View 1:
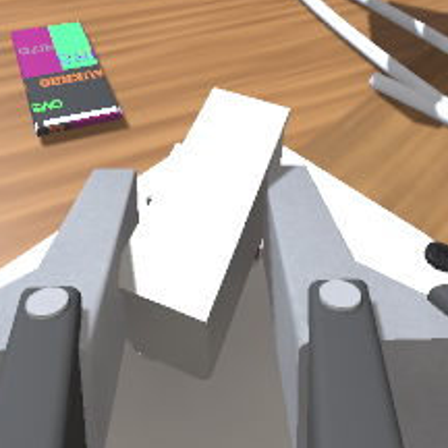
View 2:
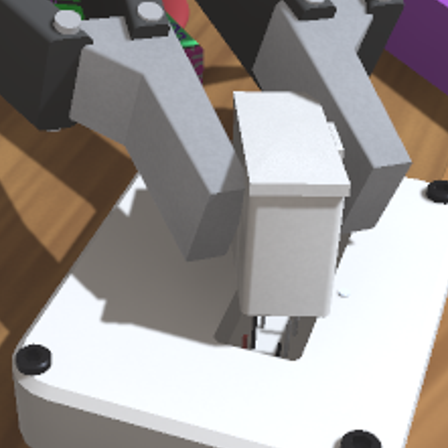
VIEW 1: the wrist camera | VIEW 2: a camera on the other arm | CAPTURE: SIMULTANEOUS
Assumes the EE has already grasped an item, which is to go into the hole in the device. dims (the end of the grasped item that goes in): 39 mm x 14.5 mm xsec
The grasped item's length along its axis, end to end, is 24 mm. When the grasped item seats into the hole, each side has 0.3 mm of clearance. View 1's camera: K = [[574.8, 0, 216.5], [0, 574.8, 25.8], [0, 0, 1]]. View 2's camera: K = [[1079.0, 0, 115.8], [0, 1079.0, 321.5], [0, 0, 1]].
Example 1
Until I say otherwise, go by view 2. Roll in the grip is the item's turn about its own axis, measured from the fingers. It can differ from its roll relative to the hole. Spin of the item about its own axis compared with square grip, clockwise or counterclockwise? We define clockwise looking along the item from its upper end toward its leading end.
clockwise

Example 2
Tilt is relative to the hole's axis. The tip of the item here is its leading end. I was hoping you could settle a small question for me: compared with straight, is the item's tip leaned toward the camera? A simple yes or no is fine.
Yes

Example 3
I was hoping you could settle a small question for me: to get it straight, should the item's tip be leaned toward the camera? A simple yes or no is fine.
No

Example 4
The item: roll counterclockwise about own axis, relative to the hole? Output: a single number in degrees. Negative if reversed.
21

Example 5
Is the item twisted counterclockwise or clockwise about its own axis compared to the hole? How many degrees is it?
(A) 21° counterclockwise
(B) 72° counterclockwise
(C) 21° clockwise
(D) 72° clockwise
A

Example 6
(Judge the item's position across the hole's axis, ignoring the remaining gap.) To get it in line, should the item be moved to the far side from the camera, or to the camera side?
To the camera side, 0.7 mm.

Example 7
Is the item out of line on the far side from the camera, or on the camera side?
On the far side from the camera, 0.7 mm.

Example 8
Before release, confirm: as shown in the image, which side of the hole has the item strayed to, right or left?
Left

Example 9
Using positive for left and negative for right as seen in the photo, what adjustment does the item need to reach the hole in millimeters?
-2.5 mm
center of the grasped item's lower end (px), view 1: (212, 259)
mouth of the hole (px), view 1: (201, 263)
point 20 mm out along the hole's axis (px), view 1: (209, 189)
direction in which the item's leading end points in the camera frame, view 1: [0.01, 0.77, 0.63]
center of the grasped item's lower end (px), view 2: (274, 260)
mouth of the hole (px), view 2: (286, 280)
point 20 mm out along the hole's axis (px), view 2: (296, 187)
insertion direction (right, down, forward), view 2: [0.03, 0.75, 0.66]
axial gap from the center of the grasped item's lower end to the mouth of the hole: 3.7 mm
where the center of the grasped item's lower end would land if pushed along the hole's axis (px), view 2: (273, 277)
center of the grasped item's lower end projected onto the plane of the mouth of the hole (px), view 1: (210, 272)

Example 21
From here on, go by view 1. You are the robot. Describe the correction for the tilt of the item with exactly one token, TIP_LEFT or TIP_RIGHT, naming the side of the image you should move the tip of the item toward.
TIP_LEFT

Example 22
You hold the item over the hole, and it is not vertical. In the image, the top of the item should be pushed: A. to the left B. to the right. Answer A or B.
B

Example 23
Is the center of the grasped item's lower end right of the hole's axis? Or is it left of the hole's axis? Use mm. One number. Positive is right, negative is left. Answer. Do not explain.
2.0

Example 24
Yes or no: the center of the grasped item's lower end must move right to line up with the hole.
no
